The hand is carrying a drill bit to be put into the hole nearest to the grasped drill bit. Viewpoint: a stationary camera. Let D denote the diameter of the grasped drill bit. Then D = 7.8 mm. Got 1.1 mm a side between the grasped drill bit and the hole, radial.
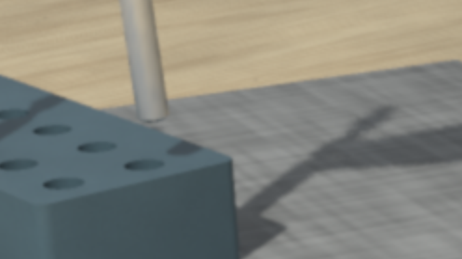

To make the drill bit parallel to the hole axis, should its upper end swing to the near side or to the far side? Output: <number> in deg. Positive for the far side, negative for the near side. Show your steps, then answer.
If it were straight, the drill bit would be seen about 75° from end-on
It's seen about 73° from end-on
Its upper end leans 75 - 73 = 2° to the near side, so its leading end points to the far side
So: 2
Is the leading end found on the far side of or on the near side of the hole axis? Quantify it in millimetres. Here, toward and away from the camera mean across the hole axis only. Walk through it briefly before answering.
Leading end at (153, 118), hole at (144, 165)
Gap along the axis ≈ 11.9 mm
Pushed straight in, it lands at (158, 165)
Its miss has a component of 1.6 px to the near side
Scale that way ≈ 1.12 px/mm
Offset = 1.6 / 1.12 = 1.4 mm
So: Near side, 1.4 mm
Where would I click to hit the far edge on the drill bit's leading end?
(153, 114)
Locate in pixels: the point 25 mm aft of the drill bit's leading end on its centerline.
(138, 18)
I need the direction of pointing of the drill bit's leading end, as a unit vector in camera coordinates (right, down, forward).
[0.07, 0.89, 0.46]
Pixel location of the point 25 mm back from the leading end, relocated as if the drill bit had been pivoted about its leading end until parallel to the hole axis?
(144, 16)
